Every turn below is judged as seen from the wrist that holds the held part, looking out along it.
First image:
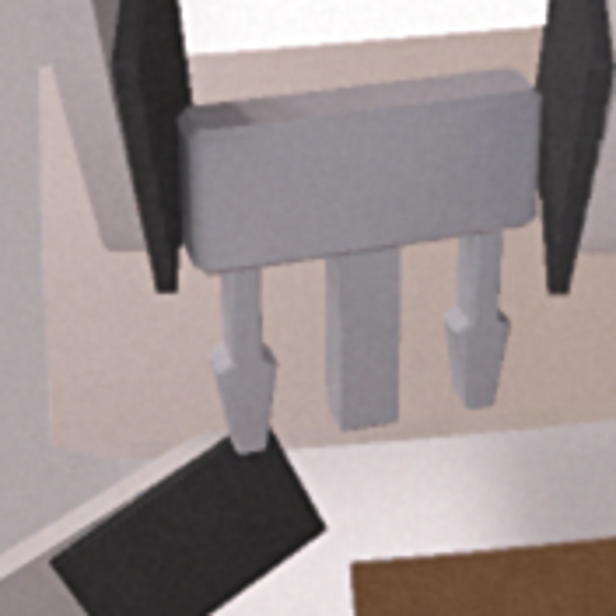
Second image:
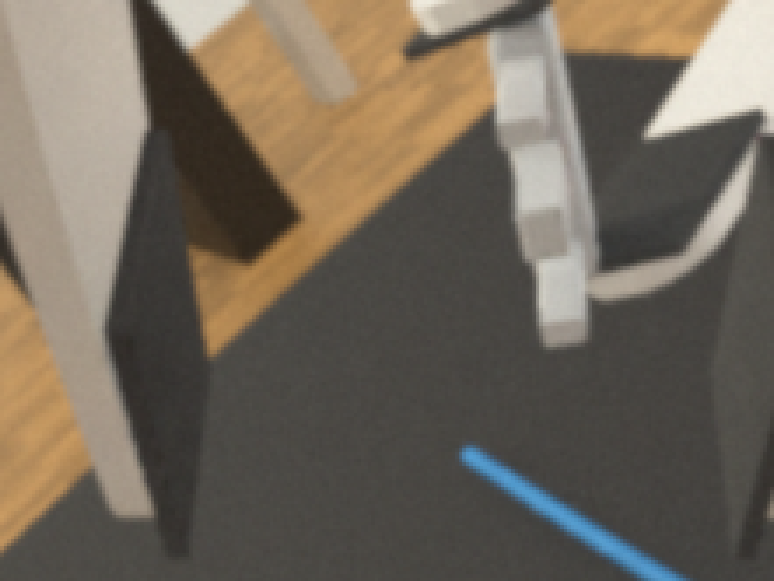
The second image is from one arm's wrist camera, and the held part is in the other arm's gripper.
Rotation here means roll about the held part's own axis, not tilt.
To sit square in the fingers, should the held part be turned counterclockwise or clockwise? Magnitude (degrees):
clockwise, 18.5°
